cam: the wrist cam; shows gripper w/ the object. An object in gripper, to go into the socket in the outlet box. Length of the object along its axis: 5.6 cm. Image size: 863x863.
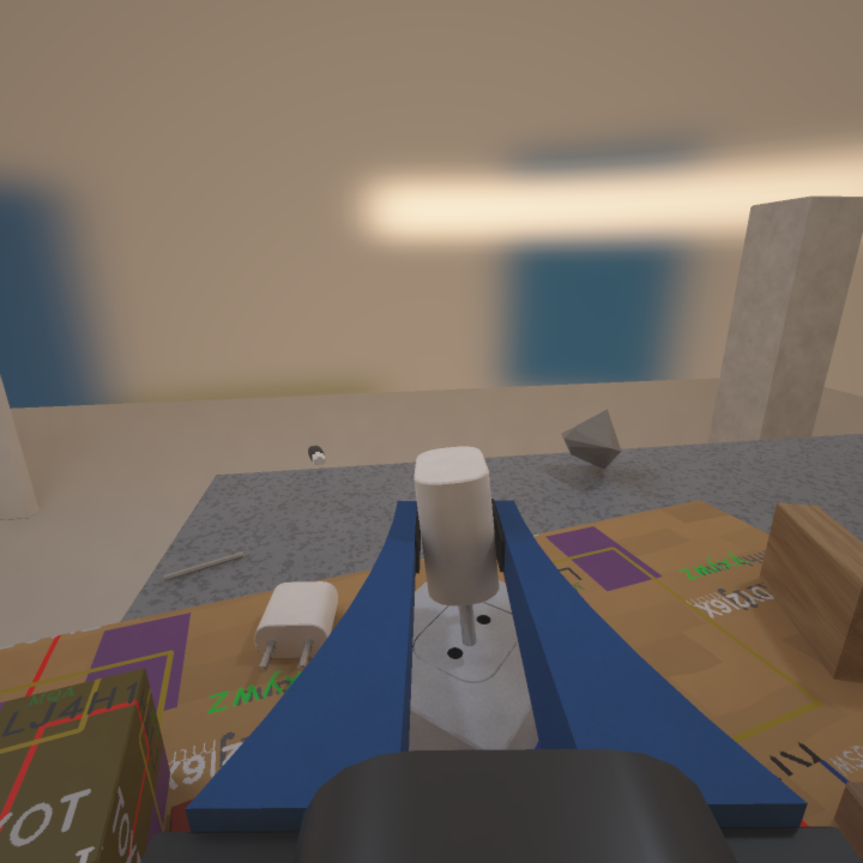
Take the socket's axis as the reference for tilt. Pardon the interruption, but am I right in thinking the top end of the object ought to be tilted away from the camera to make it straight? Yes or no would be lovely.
No
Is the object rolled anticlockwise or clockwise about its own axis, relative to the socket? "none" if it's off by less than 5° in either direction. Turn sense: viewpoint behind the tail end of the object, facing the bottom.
anticlockwise
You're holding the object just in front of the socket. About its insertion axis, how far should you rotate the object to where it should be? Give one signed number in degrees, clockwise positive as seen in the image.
+34.5°
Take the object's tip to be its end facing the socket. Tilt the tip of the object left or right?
Left
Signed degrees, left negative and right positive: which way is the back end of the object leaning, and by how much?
-6.6°
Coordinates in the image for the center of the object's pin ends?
x=467, y=624
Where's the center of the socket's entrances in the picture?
x=470, y=635
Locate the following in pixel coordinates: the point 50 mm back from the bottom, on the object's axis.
x=451, y=481
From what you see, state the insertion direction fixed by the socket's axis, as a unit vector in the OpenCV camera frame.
[0.01, 0.95, 0.32]
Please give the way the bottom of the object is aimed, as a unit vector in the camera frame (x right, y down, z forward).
[0.11, 0.97, 0.21]
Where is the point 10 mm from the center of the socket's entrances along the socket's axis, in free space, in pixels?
x=470, y=610
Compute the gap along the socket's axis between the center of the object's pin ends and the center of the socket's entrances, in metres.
0.004 m
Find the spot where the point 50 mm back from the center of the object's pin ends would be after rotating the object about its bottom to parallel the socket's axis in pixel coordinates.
x=470, y=487
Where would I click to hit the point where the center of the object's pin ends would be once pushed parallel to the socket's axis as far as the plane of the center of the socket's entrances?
x=467, y=635
